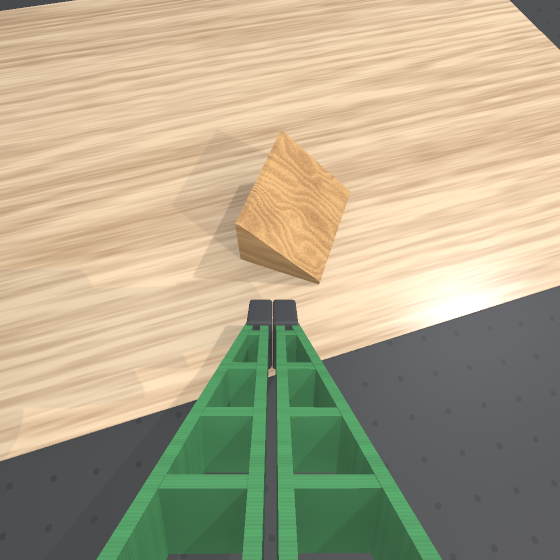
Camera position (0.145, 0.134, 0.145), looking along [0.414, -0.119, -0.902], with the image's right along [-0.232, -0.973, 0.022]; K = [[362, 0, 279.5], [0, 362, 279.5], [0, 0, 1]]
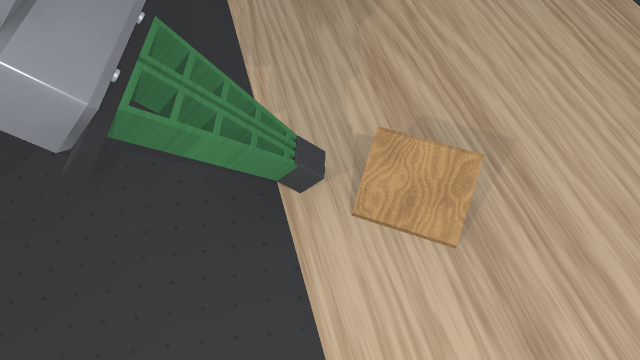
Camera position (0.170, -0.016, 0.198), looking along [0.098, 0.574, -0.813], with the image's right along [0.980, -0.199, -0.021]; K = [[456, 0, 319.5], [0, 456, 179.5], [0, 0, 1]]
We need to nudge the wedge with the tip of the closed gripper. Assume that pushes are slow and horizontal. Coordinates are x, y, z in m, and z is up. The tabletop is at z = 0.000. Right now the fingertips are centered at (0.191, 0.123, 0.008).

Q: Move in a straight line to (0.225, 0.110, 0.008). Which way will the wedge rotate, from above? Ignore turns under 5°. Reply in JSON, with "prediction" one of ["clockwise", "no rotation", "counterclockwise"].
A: {"prediction": "no rotation"}

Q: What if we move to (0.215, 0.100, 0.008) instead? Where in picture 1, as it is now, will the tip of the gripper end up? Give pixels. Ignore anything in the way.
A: (312, 257)

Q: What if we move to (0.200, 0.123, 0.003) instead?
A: (267, 304)

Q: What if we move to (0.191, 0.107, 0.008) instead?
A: (312, 311)
